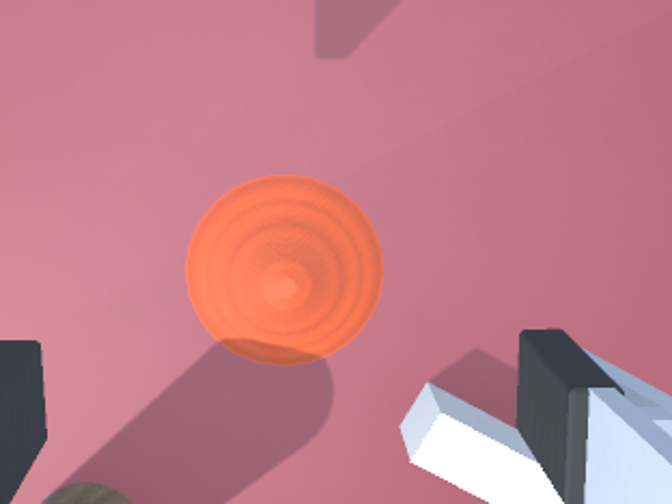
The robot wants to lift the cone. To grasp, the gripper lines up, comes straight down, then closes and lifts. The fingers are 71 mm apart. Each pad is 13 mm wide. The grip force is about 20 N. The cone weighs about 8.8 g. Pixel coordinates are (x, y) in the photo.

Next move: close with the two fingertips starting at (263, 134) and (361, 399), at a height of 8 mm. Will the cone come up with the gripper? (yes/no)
no
